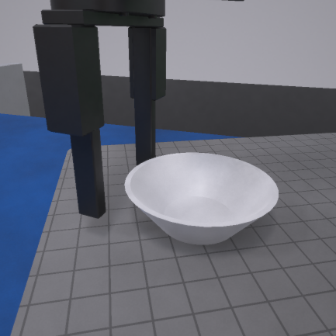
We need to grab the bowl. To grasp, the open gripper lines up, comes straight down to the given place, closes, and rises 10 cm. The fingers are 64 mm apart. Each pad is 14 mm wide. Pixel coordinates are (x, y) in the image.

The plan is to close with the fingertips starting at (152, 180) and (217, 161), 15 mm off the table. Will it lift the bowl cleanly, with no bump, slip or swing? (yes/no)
no
